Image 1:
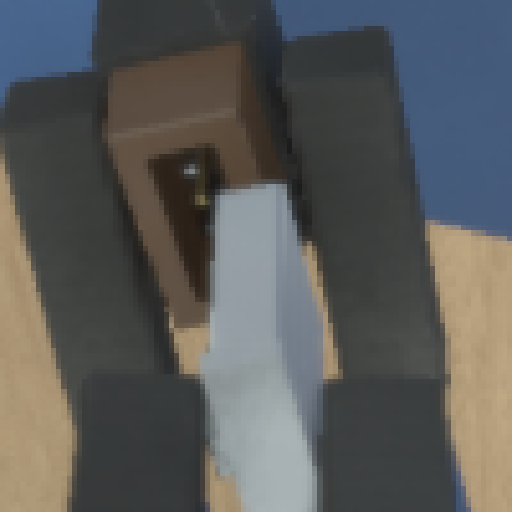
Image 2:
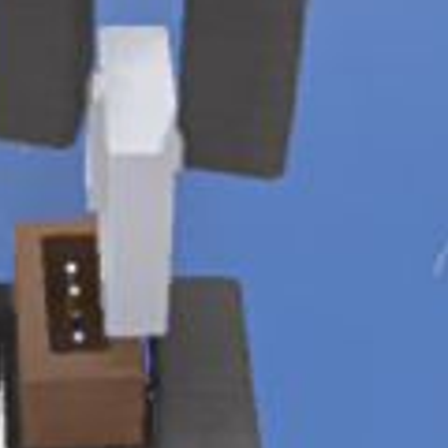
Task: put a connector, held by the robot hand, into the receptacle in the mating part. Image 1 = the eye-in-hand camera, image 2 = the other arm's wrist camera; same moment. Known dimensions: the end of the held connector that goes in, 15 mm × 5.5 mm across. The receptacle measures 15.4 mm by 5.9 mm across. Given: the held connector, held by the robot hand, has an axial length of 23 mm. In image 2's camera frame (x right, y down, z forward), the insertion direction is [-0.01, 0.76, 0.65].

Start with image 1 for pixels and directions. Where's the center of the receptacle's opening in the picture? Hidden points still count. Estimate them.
[206, 225]

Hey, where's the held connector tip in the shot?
[270, 260]

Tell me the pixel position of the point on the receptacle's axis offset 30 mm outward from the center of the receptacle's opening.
[192, 471]

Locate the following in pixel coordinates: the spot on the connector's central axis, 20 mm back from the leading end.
[267, 421]

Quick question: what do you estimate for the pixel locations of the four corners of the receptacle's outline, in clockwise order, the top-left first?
[144, 158], [215, 142], [265, 289], [197, 304]

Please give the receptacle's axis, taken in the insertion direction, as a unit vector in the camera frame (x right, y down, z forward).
[0.01, -0.53, 0.85]

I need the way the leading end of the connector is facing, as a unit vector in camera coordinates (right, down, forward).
[0.02, -0.53, 0.85]

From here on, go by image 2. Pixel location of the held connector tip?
[130, 276]

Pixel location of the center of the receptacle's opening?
[75, 291]

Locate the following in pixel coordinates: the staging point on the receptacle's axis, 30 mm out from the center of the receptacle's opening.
[78, 47]

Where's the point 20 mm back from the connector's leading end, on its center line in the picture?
[137, 115]

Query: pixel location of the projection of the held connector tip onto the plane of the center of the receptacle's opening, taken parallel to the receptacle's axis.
[129, 304]

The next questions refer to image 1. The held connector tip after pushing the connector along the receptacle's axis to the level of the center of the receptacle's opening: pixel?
[271, 232]

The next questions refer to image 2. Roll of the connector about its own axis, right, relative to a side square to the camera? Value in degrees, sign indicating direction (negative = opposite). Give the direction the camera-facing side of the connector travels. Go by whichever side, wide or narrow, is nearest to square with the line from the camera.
5.2

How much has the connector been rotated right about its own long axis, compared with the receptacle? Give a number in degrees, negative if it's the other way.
-2.1

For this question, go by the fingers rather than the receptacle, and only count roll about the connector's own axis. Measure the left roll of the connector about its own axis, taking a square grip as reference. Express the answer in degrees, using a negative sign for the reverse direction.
-14.0

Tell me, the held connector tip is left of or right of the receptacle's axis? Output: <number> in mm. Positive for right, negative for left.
5.2

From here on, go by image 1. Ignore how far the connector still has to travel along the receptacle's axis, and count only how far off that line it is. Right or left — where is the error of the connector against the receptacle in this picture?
Right

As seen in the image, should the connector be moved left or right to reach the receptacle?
Left
